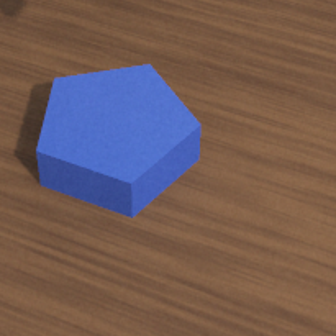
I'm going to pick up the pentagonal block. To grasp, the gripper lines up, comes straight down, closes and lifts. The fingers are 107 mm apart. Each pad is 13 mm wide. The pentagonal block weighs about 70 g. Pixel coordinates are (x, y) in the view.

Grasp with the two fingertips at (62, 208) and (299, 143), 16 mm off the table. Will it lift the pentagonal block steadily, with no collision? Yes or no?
No
